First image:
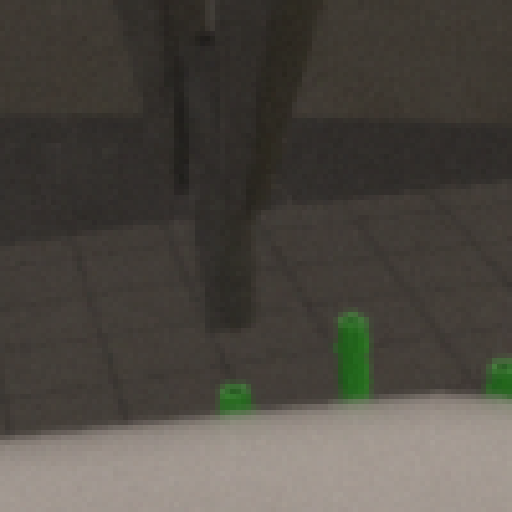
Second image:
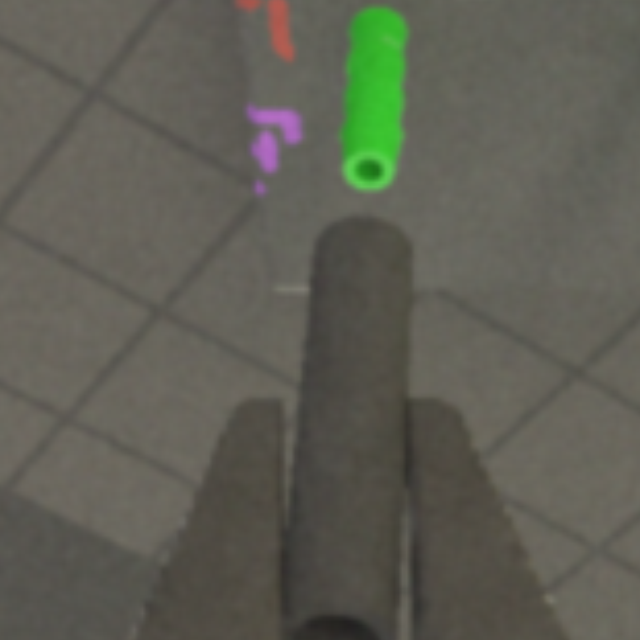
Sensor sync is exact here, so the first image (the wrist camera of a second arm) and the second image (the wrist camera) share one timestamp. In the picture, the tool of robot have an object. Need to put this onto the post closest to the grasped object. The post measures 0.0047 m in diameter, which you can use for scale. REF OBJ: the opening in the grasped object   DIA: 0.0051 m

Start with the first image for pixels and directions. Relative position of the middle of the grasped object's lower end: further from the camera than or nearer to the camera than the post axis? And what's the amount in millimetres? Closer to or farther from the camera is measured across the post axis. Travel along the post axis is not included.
0.1 mm further
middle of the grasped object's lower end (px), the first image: (230, 319)
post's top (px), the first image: (234, 390)
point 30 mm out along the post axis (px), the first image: (219, 168)
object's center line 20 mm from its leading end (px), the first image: (220, 168)
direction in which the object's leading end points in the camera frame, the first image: [0.01, 0.81, 0.58]
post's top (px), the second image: (369, 170)
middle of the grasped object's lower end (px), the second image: (363, 252)
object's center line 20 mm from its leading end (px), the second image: (350, 448)
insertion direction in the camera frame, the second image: [0.08, -0.71, 0.70]
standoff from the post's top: 9.9 mm
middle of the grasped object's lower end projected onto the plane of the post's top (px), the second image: (369, 169)
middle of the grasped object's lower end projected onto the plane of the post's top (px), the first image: (234, 389)
